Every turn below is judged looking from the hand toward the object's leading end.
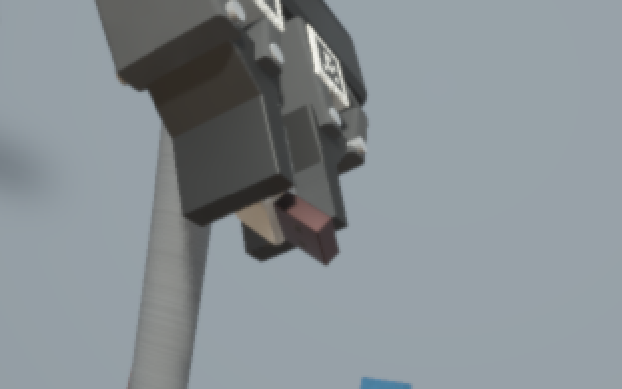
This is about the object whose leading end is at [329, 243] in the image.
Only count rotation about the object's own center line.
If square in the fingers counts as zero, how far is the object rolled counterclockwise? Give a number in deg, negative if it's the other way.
22

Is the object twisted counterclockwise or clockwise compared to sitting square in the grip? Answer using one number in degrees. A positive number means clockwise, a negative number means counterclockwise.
-22

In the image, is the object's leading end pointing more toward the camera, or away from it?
Toward
